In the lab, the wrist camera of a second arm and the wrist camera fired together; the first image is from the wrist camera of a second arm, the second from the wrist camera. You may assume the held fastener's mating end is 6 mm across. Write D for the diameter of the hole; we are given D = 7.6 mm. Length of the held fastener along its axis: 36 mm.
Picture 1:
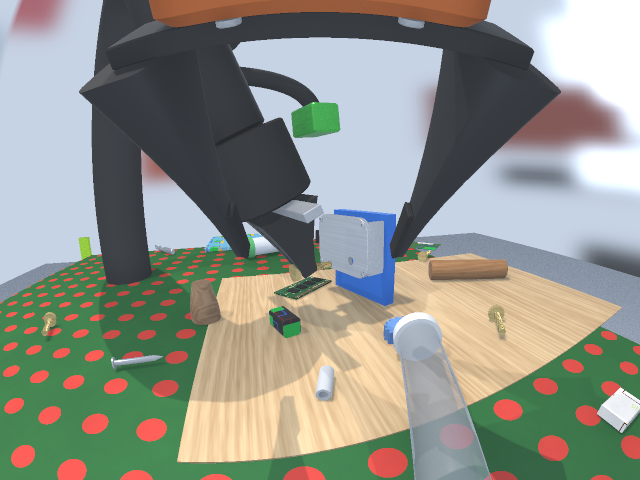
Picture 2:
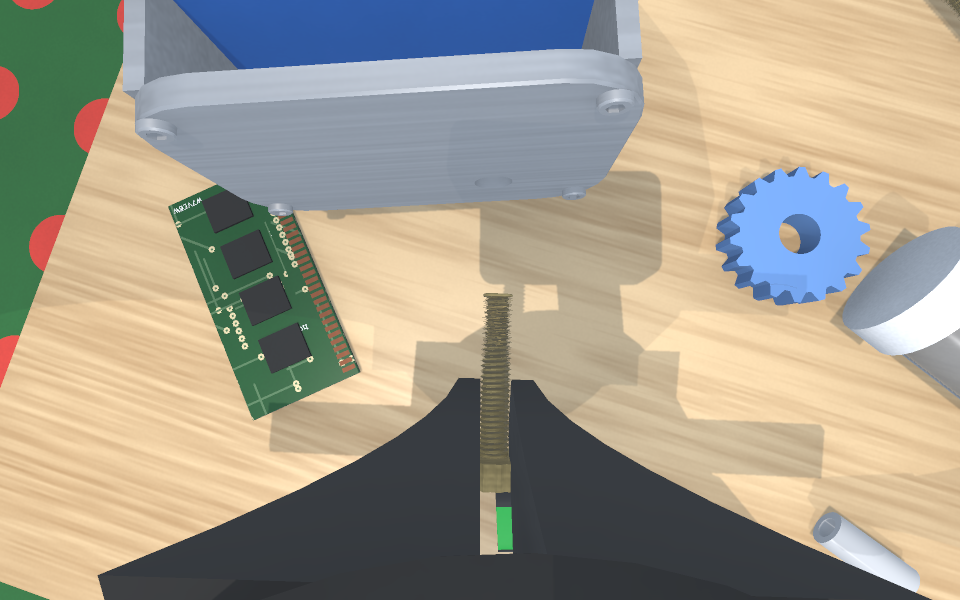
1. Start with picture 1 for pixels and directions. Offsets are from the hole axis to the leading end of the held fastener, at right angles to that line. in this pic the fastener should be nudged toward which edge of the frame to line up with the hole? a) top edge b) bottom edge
b
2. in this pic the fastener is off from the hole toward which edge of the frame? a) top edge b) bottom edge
a
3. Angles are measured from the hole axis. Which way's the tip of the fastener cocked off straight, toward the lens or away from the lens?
Toward
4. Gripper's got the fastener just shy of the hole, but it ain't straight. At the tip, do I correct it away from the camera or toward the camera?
Away
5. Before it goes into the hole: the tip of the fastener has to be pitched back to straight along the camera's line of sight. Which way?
Away from the lens
